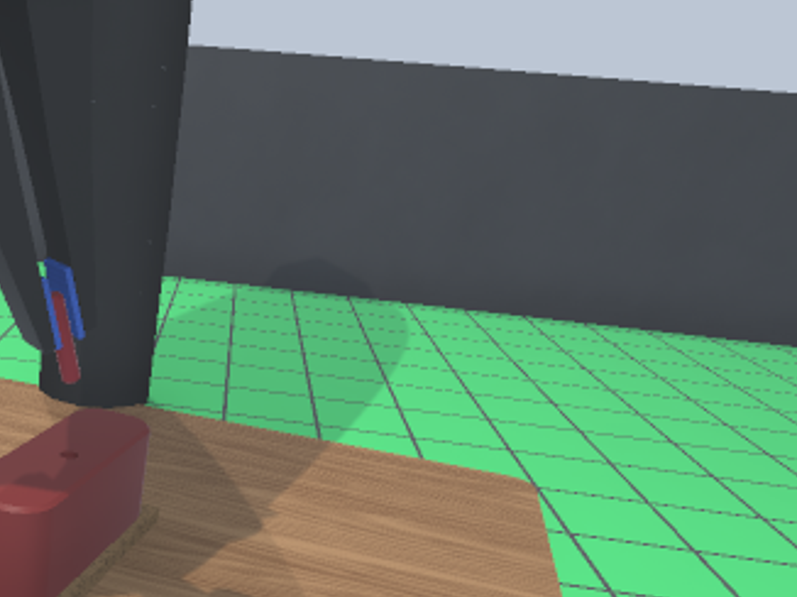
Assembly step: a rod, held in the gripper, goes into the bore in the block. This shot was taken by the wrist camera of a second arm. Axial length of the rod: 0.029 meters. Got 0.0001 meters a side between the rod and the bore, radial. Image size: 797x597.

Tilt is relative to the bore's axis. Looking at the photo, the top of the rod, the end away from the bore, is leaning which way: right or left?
left
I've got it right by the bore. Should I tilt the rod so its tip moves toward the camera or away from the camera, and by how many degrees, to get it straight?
Tip toward the camera, 13°
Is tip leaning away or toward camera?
away
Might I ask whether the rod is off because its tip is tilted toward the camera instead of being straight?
No
